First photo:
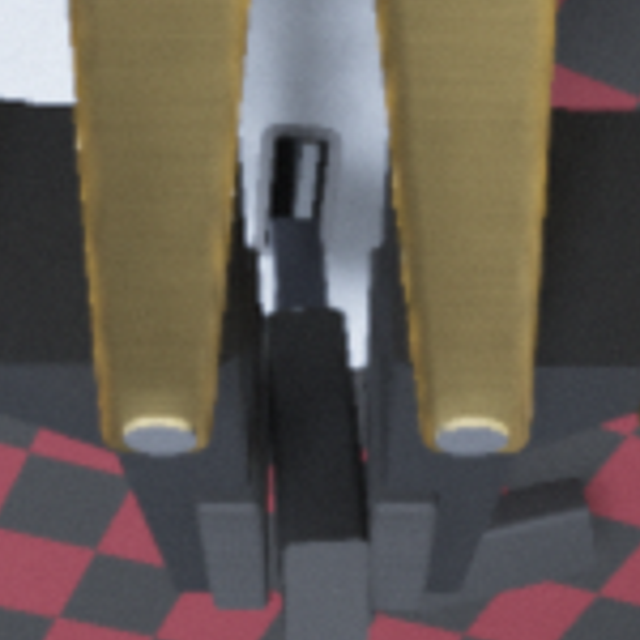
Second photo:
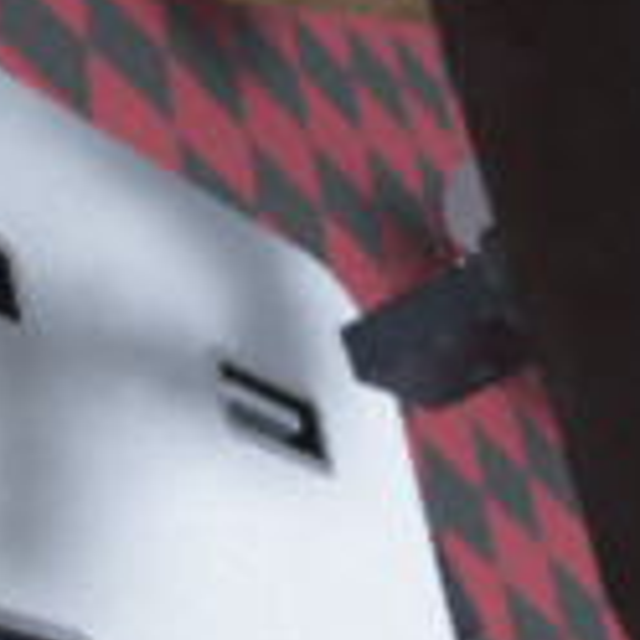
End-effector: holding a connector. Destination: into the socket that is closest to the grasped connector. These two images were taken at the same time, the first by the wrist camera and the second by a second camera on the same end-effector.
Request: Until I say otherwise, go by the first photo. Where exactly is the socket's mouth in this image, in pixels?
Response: (296, 194)
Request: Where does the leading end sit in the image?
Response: (295, 271)
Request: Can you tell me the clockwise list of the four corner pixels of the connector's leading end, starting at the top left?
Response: (268, 217), (320, 215), (321, 321), (272, 323)
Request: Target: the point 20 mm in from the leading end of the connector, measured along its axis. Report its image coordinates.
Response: (311, 434)
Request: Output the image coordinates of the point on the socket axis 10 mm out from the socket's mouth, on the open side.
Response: (296, 269)
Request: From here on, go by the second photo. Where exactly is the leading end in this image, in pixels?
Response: (386, 372)
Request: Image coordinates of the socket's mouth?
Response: (273, 412)
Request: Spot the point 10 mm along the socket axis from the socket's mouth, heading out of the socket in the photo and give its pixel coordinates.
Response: (393, 361)
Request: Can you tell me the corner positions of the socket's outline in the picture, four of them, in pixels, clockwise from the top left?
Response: (216, 356), (313, 404), (328, 466), (230, 421)
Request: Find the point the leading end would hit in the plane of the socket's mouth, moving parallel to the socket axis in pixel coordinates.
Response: (283, 417)
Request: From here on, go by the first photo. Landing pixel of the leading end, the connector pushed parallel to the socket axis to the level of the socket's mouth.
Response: (295, 206)
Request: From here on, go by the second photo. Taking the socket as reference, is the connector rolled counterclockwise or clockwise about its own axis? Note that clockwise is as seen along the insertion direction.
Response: counterclockwise
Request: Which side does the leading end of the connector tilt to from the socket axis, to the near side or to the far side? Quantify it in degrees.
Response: 2 degrees to the near side
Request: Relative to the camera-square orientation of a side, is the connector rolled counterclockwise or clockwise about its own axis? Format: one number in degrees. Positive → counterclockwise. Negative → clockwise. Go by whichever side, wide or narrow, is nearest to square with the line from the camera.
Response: -22
